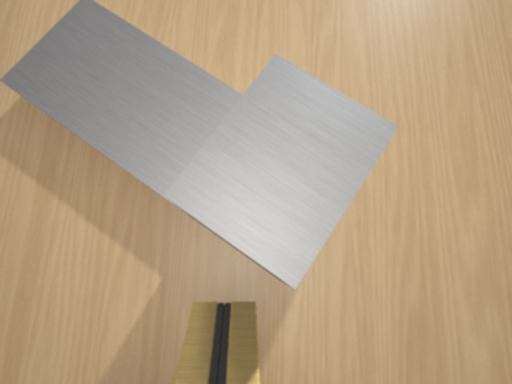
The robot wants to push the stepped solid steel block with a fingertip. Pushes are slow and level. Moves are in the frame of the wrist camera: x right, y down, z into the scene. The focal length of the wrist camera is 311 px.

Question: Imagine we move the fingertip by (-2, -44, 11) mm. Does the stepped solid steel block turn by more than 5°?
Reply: Yes

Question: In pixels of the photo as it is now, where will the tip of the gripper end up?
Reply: (223, 181)
